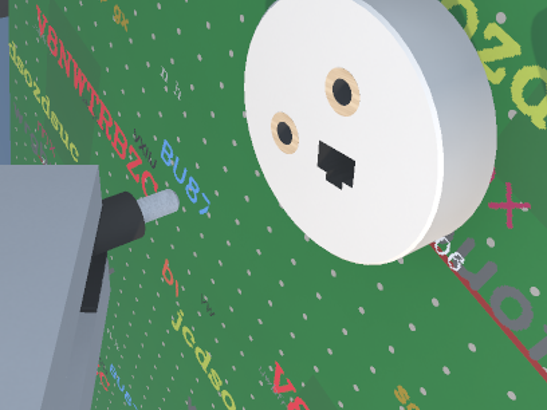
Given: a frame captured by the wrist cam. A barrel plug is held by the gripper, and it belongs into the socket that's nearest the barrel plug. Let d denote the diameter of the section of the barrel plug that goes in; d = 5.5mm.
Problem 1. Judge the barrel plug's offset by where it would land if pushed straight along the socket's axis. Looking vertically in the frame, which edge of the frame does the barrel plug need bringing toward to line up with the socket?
The top edge
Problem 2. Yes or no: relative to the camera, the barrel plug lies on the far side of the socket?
No
